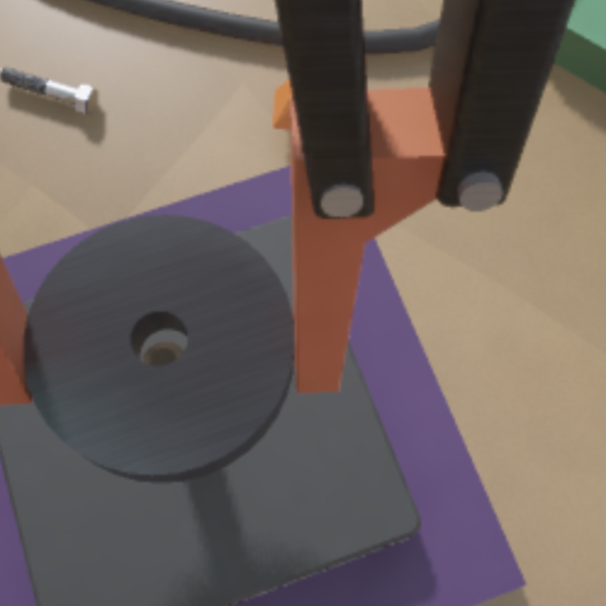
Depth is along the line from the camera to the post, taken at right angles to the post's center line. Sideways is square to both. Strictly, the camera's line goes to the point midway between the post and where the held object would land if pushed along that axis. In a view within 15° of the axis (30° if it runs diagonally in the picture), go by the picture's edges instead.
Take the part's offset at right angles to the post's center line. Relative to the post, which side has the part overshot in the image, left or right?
Right
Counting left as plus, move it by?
1.0 mm
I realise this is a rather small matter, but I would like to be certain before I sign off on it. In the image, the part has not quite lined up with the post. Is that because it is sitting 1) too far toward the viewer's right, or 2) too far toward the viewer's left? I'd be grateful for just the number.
1
